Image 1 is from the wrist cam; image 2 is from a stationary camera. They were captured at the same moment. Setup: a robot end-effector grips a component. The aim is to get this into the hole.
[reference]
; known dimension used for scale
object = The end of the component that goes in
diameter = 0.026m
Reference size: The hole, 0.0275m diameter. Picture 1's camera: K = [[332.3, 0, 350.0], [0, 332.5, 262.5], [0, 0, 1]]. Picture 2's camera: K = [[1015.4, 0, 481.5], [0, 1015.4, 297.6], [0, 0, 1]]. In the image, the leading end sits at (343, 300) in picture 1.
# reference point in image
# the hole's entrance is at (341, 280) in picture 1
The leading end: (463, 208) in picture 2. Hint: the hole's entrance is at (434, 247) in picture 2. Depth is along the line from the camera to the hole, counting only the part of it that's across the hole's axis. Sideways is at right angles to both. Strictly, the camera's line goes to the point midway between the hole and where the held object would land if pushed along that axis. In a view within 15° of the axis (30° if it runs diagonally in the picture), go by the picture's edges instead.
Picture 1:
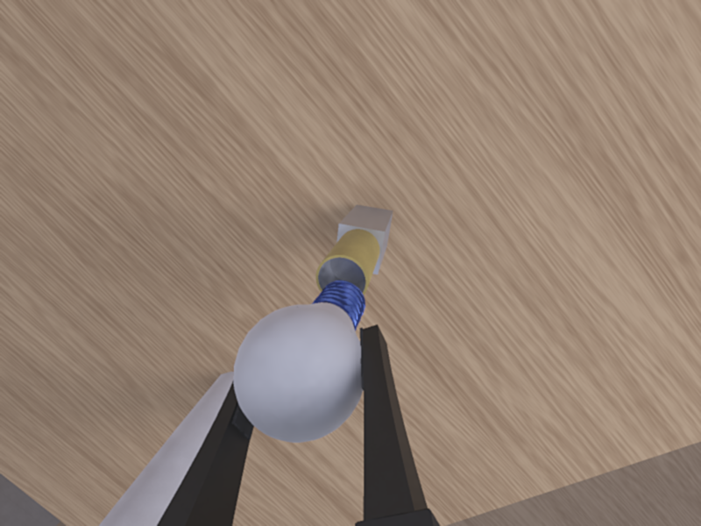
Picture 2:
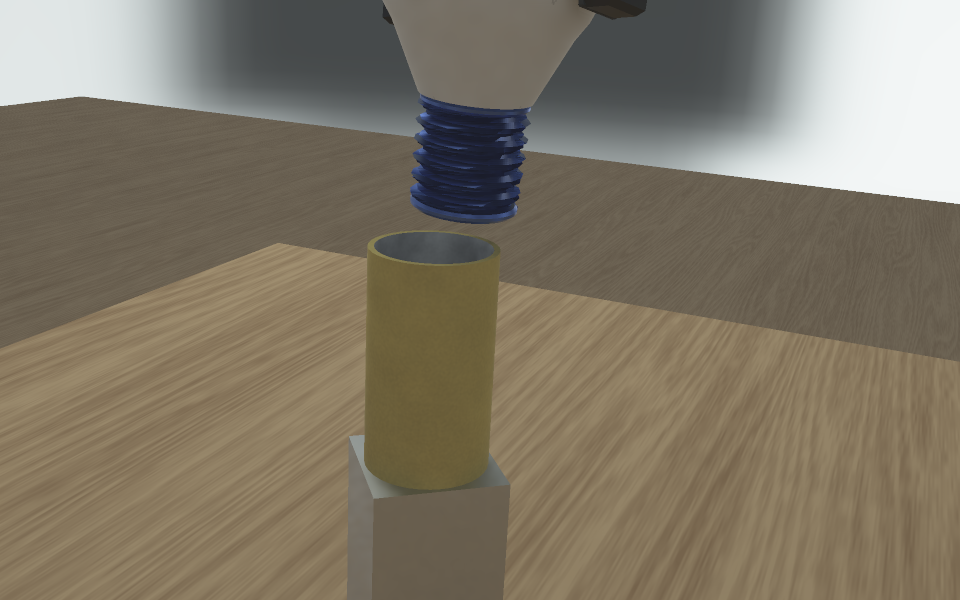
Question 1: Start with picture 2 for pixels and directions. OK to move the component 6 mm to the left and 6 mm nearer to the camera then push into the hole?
Not yet. Tilt the component's tail end 4° to the left and 3° further from the camera, pivoting on its leading end. Then make that move, and slide it straight in.
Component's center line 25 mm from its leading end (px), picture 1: (328, 325)
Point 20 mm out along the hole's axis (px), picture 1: (332, 296)
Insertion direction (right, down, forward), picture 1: [0.20, -0.36, 0.91]
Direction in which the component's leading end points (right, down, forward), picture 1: [0.28, -0.38, 0.88]
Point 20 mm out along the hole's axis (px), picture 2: (437, 160)
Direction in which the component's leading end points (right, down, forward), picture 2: [-0.12, 0.92, 0.36]
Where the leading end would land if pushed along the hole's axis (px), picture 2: (461, 241)
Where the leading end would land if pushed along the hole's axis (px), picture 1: (346, 293)

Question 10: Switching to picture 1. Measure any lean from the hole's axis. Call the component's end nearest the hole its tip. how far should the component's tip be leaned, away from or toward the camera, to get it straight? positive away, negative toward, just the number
+4°

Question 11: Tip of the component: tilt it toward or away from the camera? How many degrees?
Away, 4°
